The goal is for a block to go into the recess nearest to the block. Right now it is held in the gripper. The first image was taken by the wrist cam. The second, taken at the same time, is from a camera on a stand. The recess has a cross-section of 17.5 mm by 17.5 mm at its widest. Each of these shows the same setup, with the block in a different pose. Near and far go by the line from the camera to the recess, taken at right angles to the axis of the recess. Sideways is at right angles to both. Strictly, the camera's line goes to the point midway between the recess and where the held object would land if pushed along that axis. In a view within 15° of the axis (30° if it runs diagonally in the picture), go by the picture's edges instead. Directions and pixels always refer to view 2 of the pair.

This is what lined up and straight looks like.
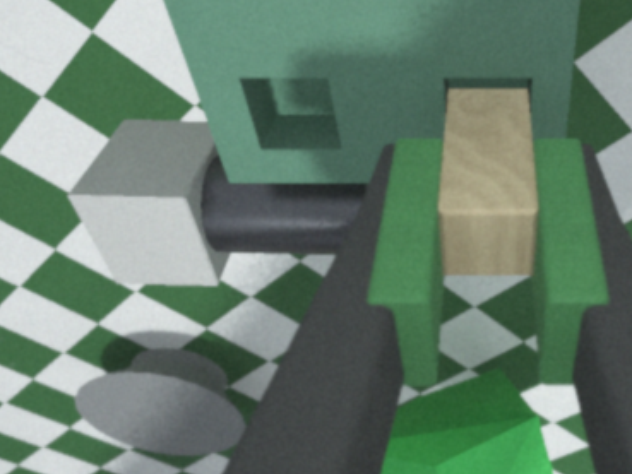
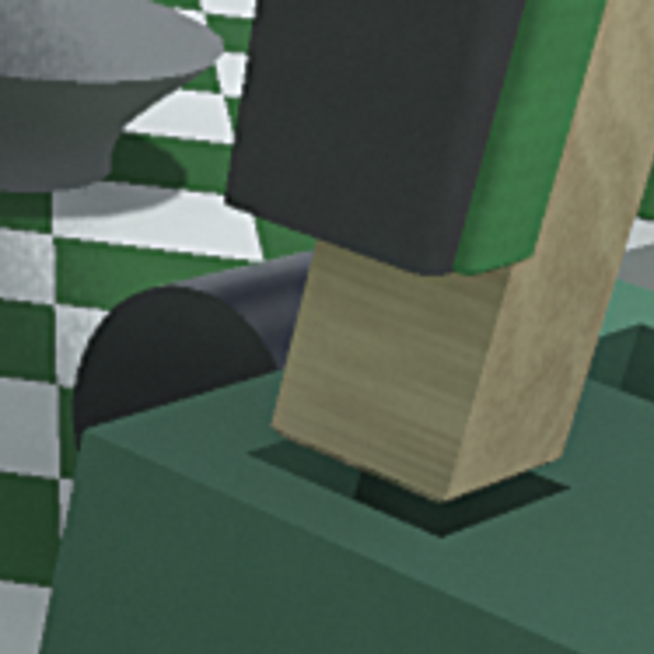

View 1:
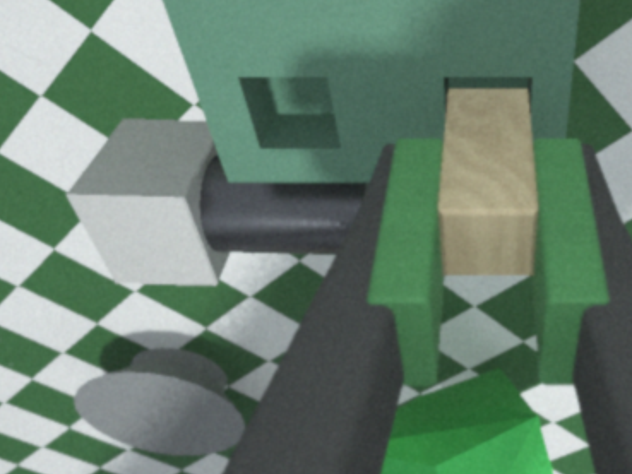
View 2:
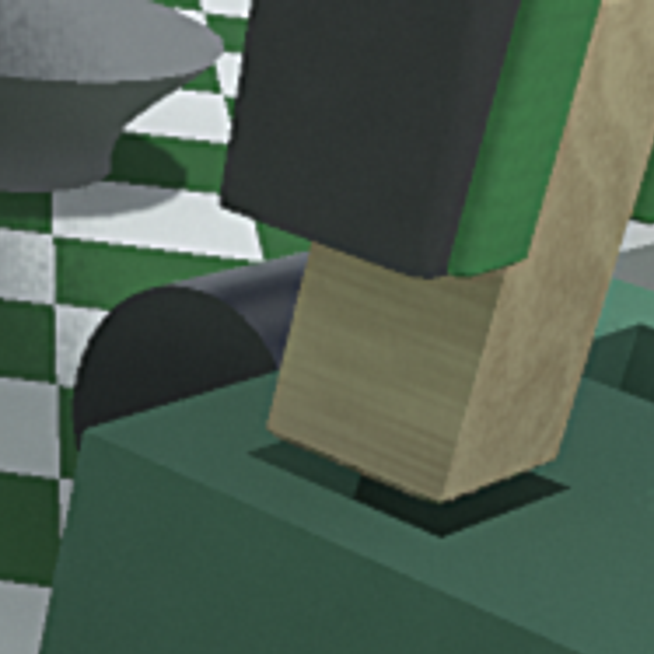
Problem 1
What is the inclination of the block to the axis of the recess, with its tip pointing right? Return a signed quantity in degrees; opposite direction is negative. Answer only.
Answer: 0

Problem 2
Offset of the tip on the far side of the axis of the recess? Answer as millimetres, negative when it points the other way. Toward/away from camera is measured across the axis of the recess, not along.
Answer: 0.1

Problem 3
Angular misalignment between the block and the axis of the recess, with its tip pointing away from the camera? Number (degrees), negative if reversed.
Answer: 0

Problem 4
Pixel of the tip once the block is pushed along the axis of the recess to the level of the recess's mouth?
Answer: (403, 468)

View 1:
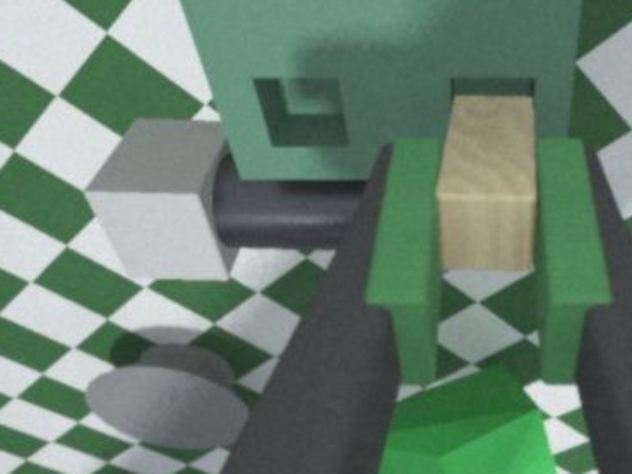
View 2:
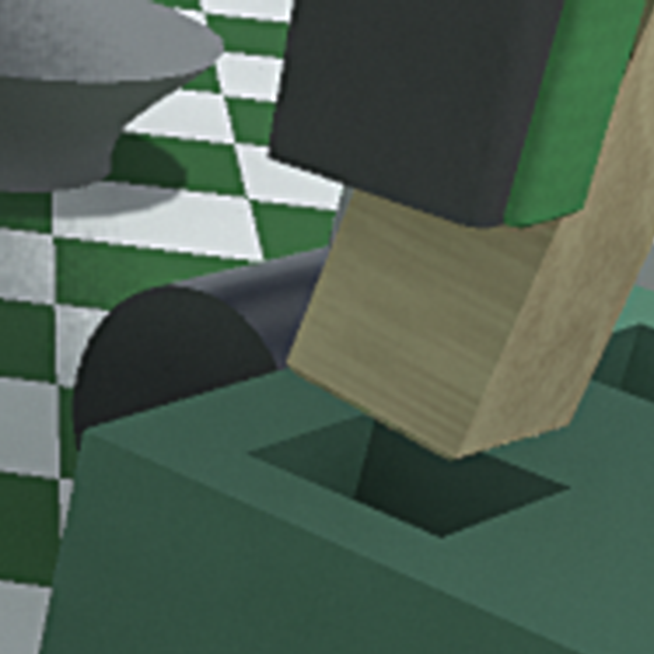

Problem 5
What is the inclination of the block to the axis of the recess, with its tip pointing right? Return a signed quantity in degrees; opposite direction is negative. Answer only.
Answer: -7

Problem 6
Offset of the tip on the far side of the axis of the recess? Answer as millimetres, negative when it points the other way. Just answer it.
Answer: -0.2

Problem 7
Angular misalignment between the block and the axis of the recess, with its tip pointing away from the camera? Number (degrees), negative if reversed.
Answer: 1

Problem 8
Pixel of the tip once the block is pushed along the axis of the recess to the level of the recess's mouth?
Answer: (405, 470)

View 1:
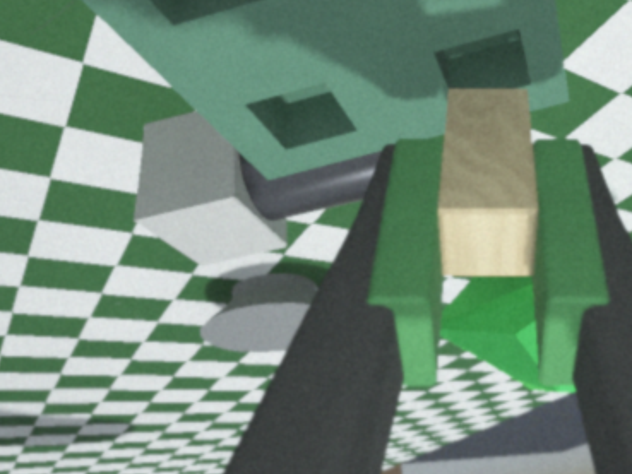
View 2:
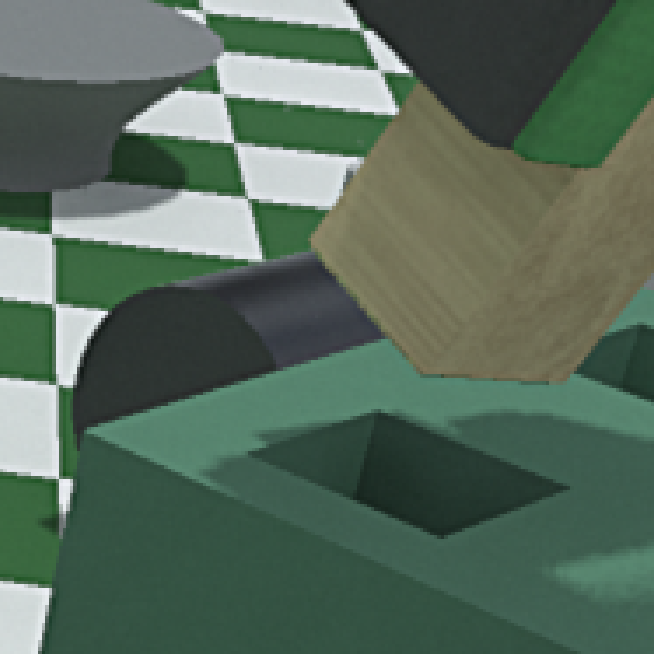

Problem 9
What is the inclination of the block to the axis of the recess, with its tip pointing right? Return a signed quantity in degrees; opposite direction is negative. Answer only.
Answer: -20

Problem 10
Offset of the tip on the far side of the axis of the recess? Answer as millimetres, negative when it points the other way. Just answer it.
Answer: 2.7

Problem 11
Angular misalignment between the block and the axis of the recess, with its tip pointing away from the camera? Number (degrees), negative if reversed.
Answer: 5

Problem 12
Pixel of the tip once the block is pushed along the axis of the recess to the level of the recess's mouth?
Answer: (393, 454)

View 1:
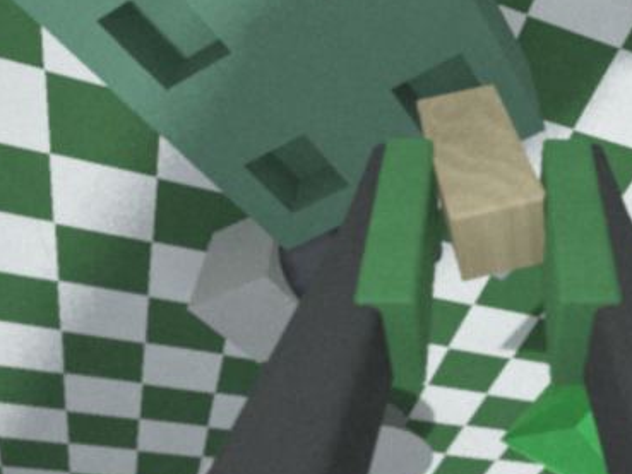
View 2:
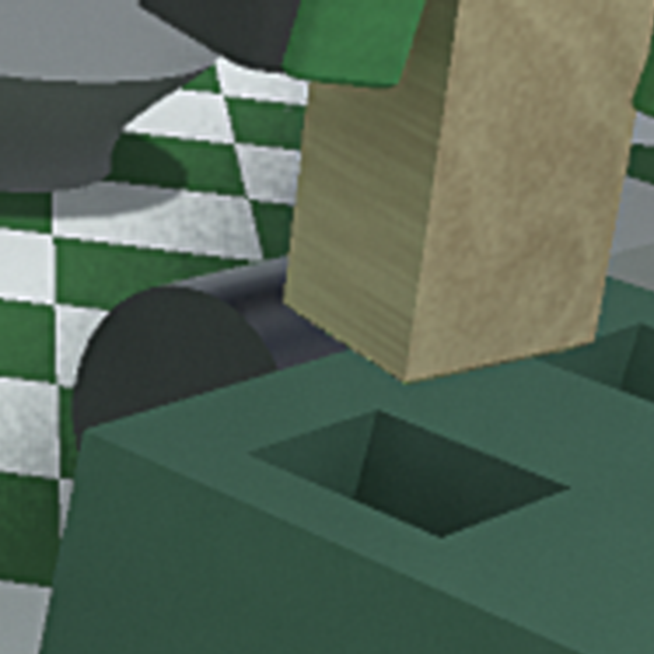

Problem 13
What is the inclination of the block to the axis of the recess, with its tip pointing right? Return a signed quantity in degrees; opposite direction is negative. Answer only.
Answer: 6

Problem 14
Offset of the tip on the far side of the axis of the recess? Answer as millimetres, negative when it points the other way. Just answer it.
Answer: -3.4

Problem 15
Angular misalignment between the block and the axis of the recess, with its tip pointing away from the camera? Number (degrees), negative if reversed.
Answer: 6

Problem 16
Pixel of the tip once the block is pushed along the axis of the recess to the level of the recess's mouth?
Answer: (391, 483)

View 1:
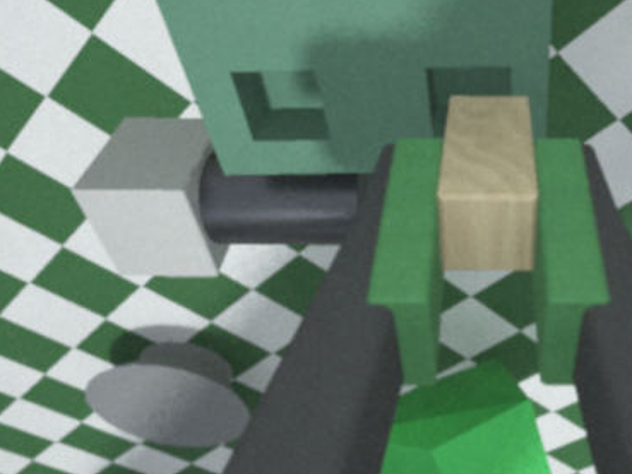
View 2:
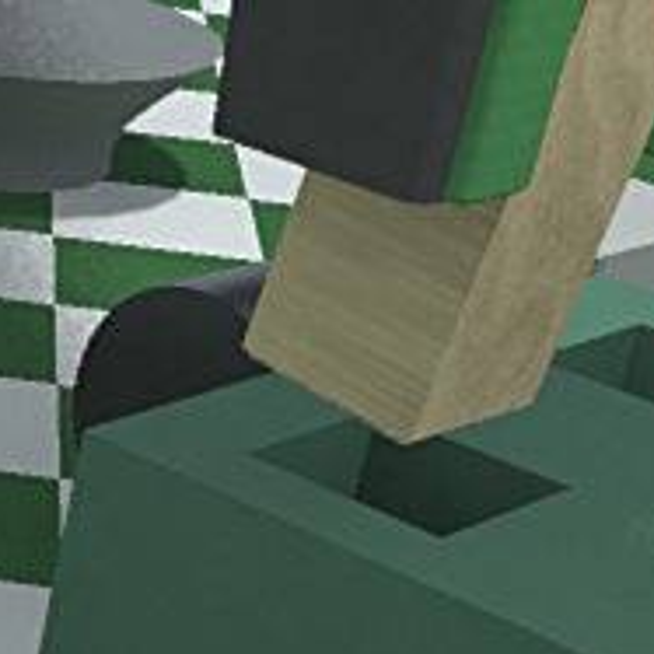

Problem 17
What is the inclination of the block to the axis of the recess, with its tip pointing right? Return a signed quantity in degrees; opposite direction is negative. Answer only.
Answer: -6

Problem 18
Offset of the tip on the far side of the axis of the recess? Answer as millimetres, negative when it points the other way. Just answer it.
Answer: -2.8

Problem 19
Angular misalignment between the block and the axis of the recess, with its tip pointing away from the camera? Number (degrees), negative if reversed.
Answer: 3

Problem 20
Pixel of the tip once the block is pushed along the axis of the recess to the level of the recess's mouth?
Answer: (359, 474)
